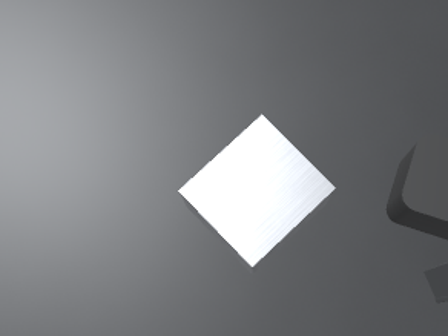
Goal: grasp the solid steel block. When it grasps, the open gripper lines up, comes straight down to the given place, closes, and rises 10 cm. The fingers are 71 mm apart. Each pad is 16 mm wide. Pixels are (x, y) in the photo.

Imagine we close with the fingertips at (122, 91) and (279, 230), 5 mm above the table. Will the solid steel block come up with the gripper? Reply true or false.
false
